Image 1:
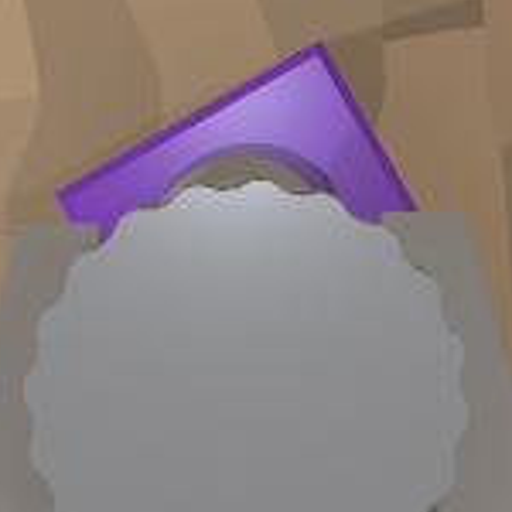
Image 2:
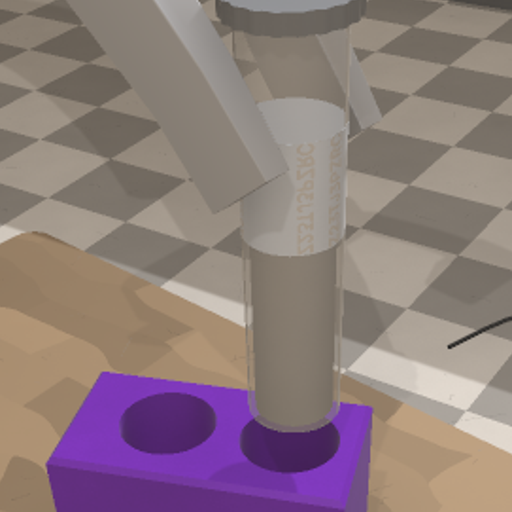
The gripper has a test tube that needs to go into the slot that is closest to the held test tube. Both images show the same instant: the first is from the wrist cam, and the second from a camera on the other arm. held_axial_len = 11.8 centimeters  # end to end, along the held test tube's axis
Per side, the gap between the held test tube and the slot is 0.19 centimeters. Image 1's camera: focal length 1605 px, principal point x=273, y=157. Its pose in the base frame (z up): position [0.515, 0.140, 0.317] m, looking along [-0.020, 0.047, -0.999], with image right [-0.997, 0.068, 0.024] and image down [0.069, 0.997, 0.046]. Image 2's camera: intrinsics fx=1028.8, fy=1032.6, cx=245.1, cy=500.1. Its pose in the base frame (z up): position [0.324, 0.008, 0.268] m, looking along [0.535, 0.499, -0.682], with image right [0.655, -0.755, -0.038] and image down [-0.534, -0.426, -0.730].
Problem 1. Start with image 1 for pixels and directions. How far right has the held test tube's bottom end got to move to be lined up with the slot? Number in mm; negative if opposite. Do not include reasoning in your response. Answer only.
+1.8
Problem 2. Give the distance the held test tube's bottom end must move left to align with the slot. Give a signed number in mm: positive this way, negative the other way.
-1.8
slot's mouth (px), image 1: x=252, y=241
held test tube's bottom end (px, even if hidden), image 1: x=241, y=246
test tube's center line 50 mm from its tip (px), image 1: x=242, y=289
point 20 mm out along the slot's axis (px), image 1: x=253, y=255
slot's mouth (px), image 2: x=289, y=439
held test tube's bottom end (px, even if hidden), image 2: x=294, y=406
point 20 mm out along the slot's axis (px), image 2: x=288, y=387
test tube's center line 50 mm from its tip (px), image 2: x=293, y=258
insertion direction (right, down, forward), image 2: [0.04, 0.73, 0.68]
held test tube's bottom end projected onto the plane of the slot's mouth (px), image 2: x=294, y=437
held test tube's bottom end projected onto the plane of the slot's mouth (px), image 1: x=240, y=238
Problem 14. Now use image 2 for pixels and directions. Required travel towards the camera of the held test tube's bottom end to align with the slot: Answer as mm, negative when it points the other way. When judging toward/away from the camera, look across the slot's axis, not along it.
+1.0
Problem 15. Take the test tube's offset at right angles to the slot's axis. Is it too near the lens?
No
